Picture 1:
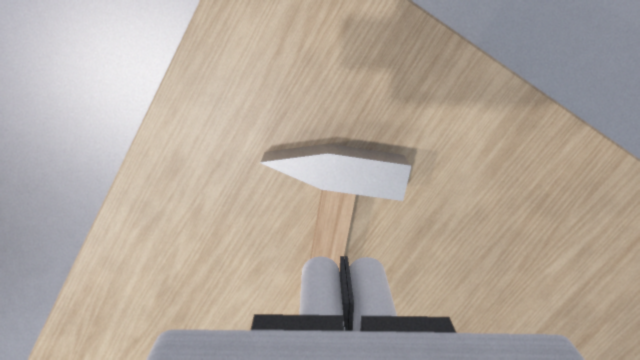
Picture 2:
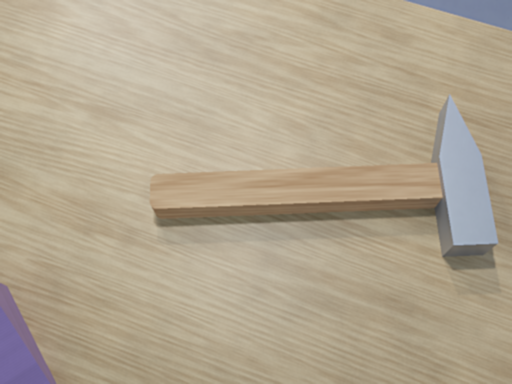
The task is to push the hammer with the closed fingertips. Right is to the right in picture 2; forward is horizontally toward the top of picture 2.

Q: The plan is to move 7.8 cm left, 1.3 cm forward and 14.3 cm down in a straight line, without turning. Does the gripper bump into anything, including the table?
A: No
